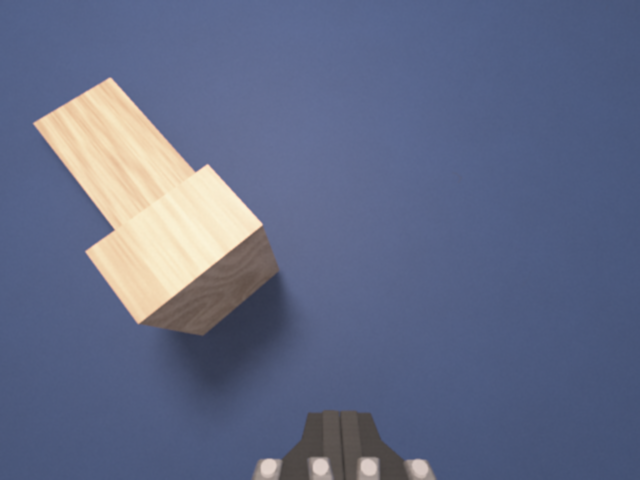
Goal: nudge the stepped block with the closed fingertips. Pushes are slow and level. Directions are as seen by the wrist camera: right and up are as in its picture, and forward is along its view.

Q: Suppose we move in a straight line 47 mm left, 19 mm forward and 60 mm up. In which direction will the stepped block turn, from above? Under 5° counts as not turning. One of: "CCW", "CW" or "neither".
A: neither
